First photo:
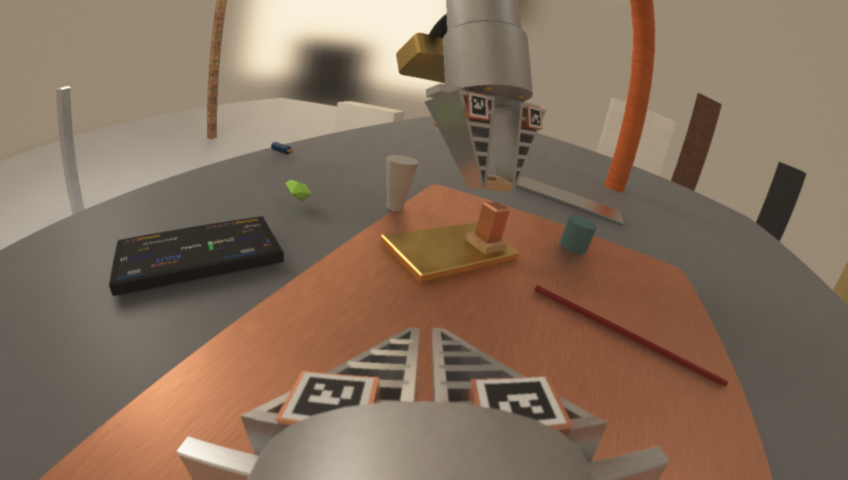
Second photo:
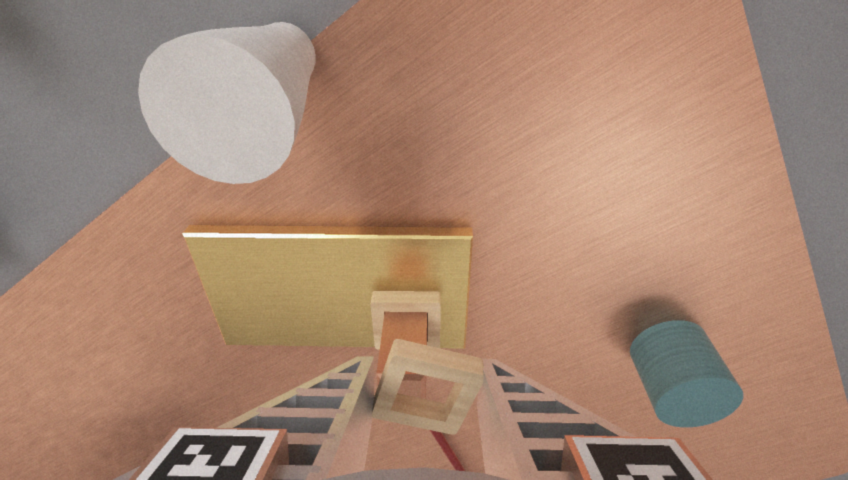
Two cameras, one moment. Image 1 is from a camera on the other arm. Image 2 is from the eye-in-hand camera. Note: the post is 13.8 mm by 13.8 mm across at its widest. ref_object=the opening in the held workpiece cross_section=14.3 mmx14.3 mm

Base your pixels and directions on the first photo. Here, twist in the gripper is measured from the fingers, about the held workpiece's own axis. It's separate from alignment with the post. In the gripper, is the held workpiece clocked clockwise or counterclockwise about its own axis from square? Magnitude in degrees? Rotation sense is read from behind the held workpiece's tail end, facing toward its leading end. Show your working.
Across its leading end, its midline runs from x=477, y=185 to x=504, y=187
Square in the fingers, that would run from x=479, y=186 to x=501, y=186
So it's rolled about 16° clockwise
=> Clockwise, 16 deg

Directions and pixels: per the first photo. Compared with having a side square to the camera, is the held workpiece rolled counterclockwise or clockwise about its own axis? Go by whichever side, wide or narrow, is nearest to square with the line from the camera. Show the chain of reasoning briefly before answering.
Across its leading end, its midline runs from x=477, y=185 to x=504, y=187
Square to the camera, that would run from x=476, y=183 to x=506, y=189
So it's rolled about 31° counterclockwise
=> Counterclockwise

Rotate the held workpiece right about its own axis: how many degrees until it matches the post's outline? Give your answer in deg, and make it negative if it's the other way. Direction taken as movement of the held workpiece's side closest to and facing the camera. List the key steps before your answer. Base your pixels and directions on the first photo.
Across its leading end, its midline runs from x=477, y=185 to x=504, y=187
Matched to the post, that would run from x=480, y=186 to x=501, y=186
So it's rolled about 17° left
=> 17

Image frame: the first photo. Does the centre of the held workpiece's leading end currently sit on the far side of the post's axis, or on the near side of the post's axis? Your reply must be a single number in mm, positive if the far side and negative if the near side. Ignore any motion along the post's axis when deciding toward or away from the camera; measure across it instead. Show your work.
The first photo: leading end at x=491, y=186, post at x=496, y=205
The second photo: leading end at x=426, y=379, post at x=401, y=392
Let g be the gap along the axis, d the offset away from the first photo's camera, and s the offset to the right in the first photo
s ≈ -7.5 mm
In the first photo it looks 12.4 mm out along the axis: 0.95 g + 0.32 d + 0.01 s = 12.4
In the second photo it looks 6.1 mm across the axis (right is positive): 0.7 d + 0.71 s = 6.1
Solving: g = 7.6 mm, d = 16.3 mm
=> 16.3

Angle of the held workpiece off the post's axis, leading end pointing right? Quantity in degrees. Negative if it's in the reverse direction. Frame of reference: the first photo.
4

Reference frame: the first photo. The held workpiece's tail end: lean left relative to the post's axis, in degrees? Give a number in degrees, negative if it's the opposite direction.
4

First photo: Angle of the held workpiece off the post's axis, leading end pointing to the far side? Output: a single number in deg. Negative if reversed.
-4

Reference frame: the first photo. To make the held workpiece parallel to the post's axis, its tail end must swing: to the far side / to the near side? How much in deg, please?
Near side, 4 deg
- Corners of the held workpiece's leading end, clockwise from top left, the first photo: x=471, y=181, x=496, y=183, x=511, y=191, x=484, y=189
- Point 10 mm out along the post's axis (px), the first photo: x=500, y=192
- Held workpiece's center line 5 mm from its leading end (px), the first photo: x=492, y=179
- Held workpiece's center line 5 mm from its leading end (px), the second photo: x=426, y=395
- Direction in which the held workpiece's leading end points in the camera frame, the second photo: [0.02, -0.51, 0.86]
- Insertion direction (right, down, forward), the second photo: [0.02, -0.58, 0.81]
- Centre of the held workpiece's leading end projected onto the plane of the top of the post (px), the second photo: x=427, y=355
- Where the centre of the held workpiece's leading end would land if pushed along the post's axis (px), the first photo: x=488, y=195
